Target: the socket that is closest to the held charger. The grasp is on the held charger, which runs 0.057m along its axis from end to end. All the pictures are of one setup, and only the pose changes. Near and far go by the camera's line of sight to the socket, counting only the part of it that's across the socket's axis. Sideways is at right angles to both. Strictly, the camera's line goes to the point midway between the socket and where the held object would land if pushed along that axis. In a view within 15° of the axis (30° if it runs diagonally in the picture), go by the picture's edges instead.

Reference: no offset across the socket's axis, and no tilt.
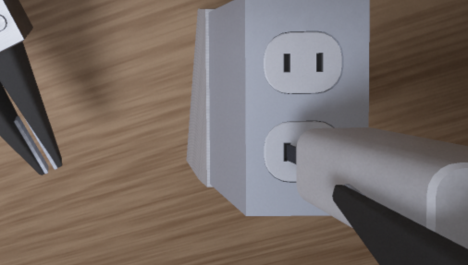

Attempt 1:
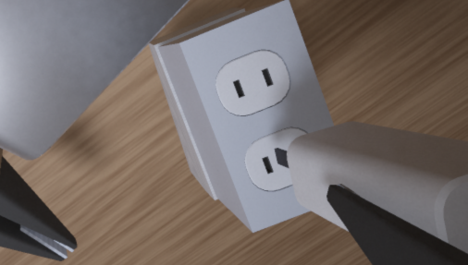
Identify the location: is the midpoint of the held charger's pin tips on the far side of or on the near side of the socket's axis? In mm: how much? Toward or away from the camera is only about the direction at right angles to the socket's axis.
Near side, 4.9 mm

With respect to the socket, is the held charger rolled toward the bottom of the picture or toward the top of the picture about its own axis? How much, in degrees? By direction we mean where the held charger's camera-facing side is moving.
Up, 8°

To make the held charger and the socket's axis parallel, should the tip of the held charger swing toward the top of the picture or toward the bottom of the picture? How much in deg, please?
Up, 3°

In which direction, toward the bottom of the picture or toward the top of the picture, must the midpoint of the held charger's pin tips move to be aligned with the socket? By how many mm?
Down, 4.9 mm

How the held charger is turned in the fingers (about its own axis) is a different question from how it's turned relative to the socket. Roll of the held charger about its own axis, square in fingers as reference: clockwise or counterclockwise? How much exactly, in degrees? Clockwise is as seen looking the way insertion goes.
Counterclockwise, 14°
